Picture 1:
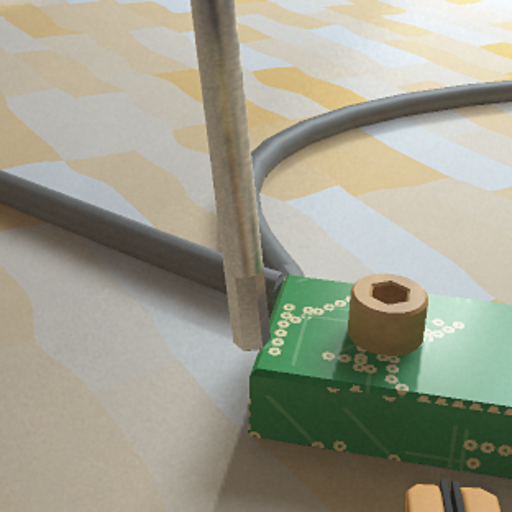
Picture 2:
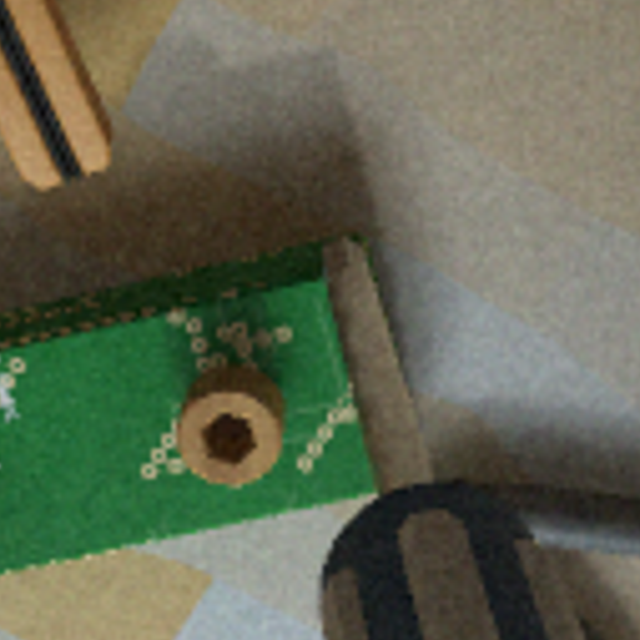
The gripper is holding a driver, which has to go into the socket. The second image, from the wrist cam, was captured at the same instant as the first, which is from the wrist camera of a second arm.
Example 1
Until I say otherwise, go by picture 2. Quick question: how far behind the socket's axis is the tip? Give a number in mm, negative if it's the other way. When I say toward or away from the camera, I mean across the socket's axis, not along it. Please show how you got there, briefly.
Picture 2: tip at (341, 257), socket at (228, 437)
Picture 1: tip at (252, 342), socket at (389, 292)
Let g be the gap along the axis, d the offset away from picture 2's camera, and s the offset to the right in picture 2
s ≈ 7.8 mm
In picture 2 it looks -18.6 mm out along the axis: 0.39 g + 0.92 d - 0.03 s = -18.6
In picture 1 it looks -7.8 mm out along the axis: 0.85 g + 0.48 d + 0.22 s = -7.8
Solving: g = 0.1 mm, d = -20.0 mm
Answer: -20.0
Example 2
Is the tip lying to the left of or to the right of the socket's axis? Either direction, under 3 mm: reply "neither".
Right
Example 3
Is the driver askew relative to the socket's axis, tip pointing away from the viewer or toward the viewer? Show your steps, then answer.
Tip at (341, 257)
50 mm back along its center line: (393, 446)
If it were straight, that would be at (315, 468)
The difference has a component of 32.3 px toward the viewer
At about 11.95 px/mm, that's 32.3 / 11.95 = 2.7 mm
Its rear end leans asin(2.7 / 50) = 3° that way, so its tip points away from the viewer
Answer: Away
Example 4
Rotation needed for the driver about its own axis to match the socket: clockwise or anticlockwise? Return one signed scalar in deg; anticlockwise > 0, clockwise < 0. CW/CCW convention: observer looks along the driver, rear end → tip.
+13
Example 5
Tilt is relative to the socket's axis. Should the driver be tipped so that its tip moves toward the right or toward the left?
Its tip should move toward the right.
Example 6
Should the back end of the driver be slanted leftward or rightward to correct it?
It should be slanted leftward.
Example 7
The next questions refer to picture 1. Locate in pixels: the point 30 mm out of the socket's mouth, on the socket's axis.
(412, 75)
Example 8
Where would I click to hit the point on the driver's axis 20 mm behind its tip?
(234, 187)
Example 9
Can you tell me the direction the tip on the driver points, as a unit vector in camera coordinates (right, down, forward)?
[0.08, 0.93, 0.37]
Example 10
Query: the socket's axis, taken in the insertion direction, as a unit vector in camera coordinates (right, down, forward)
[-0.04, 0.92, 0.38]
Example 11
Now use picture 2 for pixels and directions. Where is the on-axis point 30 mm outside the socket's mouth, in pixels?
(201, 572)
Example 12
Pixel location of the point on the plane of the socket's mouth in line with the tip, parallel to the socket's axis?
(342, 256)
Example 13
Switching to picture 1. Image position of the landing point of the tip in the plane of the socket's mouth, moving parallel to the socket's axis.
(252, 344)
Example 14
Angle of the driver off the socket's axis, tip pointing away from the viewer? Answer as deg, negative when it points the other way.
0
